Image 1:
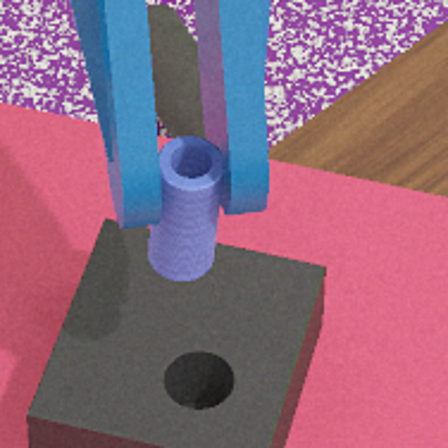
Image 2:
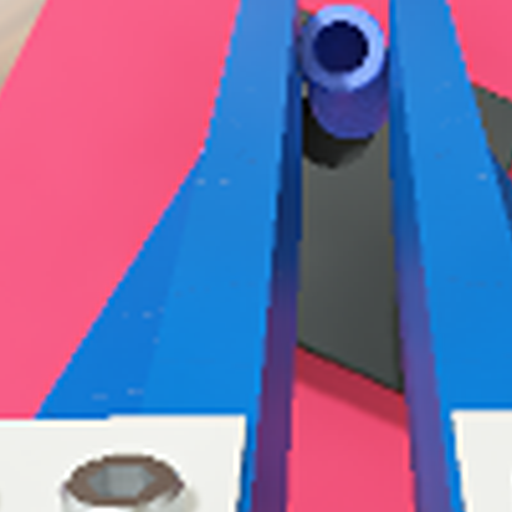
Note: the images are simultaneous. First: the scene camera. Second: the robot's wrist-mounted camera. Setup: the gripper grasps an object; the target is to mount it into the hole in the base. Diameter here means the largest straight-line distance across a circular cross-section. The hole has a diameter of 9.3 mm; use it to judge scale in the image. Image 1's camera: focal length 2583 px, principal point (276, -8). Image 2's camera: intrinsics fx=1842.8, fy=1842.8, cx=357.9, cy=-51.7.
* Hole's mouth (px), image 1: (199, 380)
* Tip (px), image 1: (181, 254)
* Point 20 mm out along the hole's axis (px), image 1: (199, 285)
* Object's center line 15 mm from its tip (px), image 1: (188, 181)
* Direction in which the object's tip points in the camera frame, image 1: [-0.09, 0.66, 0.75]
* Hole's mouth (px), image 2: (332, 126)
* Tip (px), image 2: (352, 98)
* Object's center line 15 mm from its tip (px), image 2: (343, 59)
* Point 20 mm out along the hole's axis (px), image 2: (330, 95)
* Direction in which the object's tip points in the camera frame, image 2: [0.05, 0.32, 0.95]
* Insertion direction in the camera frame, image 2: [0.00, 0.25, 0.97]
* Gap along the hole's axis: 25.0 mm
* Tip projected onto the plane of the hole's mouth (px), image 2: (352, 137)
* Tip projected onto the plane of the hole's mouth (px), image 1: (181, 374)
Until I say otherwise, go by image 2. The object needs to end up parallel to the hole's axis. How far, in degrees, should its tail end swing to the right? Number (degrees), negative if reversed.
+3
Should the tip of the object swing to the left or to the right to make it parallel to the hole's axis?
Left
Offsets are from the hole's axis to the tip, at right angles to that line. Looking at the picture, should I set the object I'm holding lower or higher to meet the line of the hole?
higher
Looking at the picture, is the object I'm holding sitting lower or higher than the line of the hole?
lower
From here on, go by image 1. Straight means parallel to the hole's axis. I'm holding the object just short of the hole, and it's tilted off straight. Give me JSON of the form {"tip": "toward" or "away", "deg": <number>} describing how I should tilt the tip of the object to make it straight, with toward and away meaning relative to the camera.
{"tip": "toward", "deg": 3}
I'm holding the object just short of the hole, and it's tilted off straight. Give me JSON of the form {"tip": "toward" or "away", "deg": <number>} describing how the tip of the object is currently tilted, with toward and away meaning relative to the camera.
{"tip": "away", "deg": 3}
